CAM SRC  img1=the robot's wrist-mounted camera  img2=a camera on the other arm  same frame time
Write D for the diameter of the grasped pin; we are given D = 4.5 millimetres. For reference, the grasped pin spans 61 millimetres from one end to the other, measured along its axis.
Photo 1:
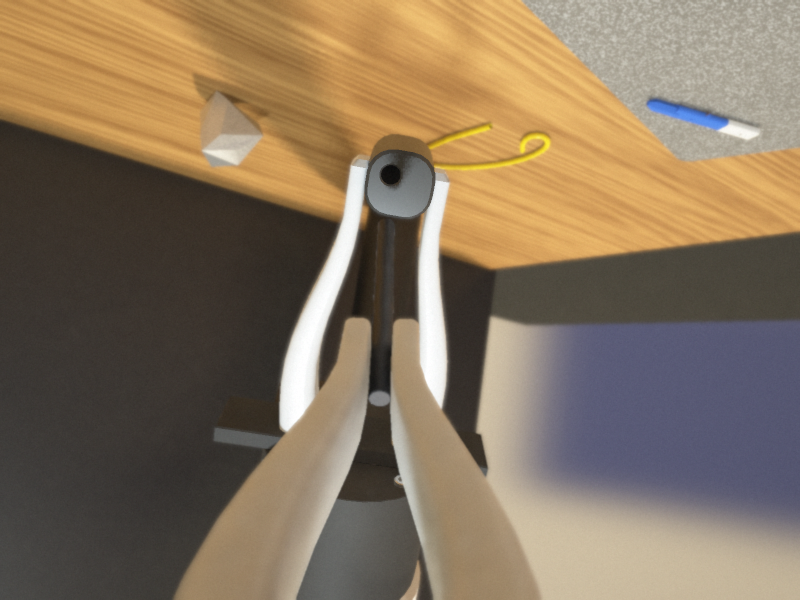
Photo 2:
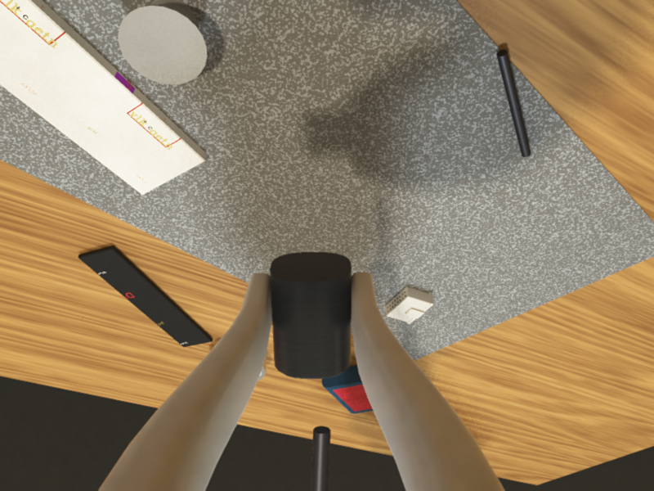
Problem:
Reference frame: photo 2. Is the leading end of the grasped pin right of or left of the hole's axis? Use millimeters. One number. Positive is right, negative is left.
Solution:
-0.9
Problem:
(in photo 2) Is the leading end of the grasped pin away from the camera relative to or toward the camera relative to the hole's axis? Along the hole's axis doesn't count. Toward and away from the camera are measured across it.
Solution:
Toward
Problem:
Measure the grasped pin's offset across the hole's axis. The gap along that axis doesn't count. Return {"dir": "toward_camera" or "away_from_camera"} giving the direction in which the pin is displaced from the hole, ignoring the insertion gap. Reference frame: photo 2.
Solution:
{"dir": "toward_camera"}
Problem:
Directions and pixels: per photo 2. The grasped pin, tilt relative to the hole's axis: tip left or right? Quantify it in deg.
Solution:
Right, 3°
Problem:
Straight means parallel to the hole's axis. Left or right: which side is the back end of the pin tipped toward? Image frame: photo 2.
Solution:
Left
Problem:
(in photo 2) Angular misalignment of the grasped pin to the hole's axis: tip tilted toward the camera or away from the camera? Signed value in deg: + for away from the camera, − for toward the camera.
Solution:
15
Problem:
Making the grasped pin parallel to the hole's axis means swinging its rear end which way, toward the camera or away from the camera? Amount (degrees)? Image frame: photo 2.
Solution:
Away, 15°
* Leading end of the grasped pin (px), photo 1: x=386, y=225
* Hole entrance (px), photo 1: x=390, y=175
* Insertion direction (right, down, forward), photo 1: [0.01, -0.39, 0.92]
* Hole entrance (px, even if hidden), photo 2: x=324, y=354
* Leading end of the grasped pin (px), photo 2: x=322, y=429
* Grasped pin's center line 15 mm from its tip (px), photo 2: x=319, y=486
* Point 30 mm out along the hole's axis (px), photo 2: x=325, y=450
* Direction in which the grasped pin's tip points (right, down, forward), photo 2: [0.04, -1.00, -0.07]
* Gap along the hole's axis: 15.7 mm
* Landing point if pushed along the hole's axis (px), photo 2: x=321, y=374
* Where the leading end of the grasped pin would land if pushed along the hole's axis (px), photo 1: x=387, y=208
